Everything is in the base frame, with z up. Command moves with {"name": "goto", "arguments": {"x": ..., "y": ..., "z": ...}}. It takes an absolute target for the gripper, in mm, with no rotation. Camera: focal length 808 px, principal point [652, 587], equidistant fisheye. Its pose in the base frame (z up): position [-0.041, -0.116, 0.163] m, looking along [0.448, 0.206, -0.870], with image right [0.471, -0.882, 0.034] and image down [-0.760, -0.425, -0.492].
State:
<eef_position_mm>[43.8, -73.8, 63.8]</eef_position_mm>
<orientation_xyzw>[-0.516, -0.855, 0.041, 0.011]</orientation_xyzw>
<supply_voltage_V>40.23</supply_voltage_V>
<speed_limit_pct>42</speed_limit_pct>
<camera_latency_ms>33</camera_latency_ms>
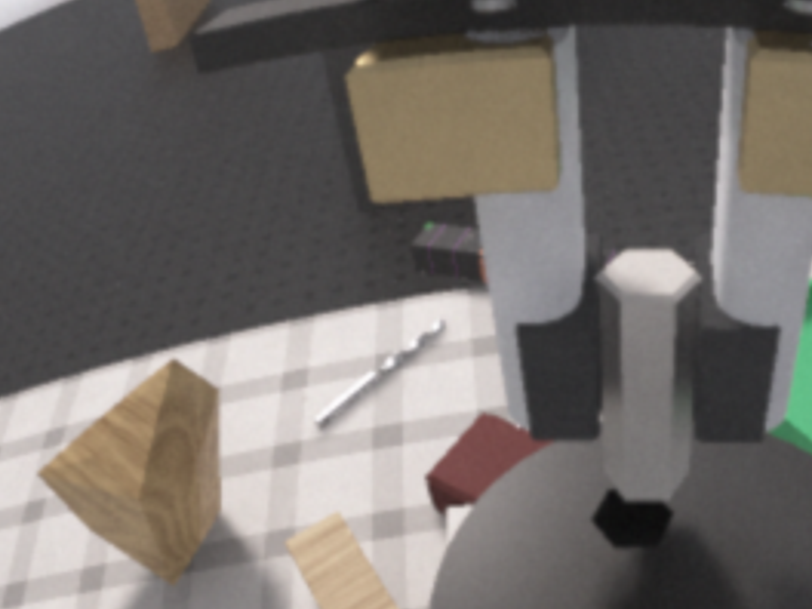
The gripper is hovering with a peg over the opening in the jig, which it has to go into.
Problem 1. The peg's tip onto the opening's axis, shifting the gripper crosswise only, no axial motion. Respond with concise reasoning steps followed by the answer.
Now at [43.8, -73.8, 63.8]
Move by [-3.0, 1.1, 0.0]
x: 43.8 - 3.0 = 40.8
y: -73.8 + 1.1 = -72.7
z: 63.8 + 0.0 = 63.8
Final answer: {"name": "goto", "arguments": {"x": 40.8, "y": -72.7, "z": 63.8}}
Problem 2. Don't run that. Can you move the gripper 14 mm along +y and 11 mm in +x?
{"name": "goto", "arguments": {"x": 54.8, "y": -59.8, "z": 63.8}}
